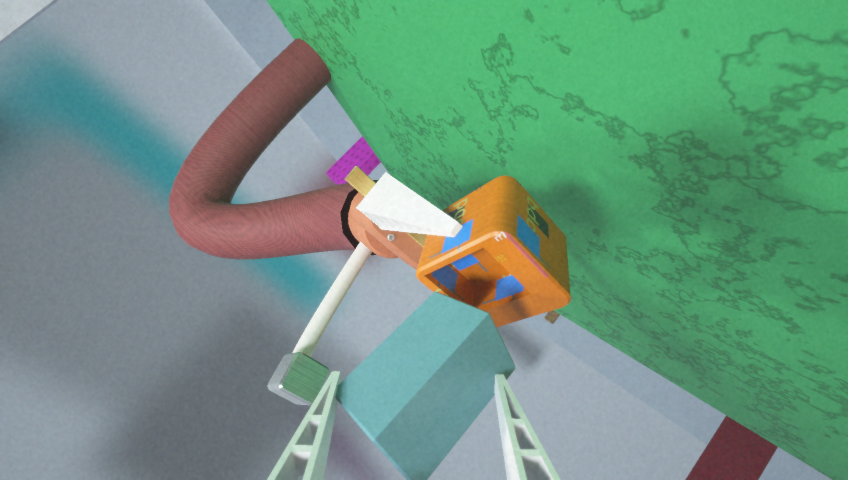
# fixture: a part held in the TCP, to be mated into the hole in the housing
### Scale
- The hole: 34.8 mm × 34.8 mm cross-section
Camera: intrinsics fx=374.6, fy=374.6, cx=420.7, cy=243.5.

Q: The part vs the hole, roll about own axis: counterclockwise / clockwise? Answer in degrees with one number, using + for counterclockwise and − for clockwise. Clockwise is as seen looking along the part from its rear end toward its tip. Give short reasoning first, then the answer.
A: Across its tip, its midline runs from (451, 316) to (502, 339)
Matched to the hole, that would run from (455, 322) to (498, 332)
So it's rolled about 14° clockwise
Final answer: -14

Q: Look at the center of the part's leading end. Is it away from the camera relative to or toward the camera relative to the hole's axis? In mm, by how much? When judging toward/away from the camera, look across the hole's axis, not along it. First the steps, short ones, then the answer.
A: Tip at (475, 327), hole at (476, 284)
Gap along the axis ≈ 21.4 mm
Pushed straight in, it lands at (480, 287)
Its miss has a component of 2.3 px away from the camera
Scale that way ≈ 1.37 px/mm
Offset = 2.3 / 1.37 = 1.7 mm
Final answer: Away, 1.7 mm

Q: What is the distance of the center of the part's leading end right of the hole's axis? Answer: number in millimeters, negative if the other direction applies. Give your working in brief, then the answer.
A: Tip at (475, 327), hole at (476, 284)
Gap along the axis ≈ 21.4 mm
Pushed straight in, it lands at (480, 287)
Its miss has a component of 3.9 px right
Scale that way ≈ 2.21 px/mm
Offset = 3.9 / 2.21 = 1.8 mm
Final answer: 1.8

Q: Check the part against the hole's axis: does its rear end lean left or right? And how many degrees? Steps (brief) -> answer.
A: Tip at (475, 327)
50 mm back along its center line: (389, 421)
If it were straight, that would be at (457, 456)
The difference has a component of 75.6 px left
At about 2.87 px/mm, that's 75.6 / 2.87 = 26.3 mm
Its rear end leans asin(26.3 / 50) = 32° that way, so its tip points right
Final answer: Left, 32 degrees

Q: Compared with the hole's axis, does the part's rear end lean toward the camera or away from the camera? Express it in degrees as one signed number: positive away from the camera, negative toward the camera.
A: 9

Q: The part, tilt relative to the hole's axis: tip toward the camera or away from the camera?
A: Toward
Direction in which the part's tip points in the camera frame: [0.69, -0.61, 0.40]
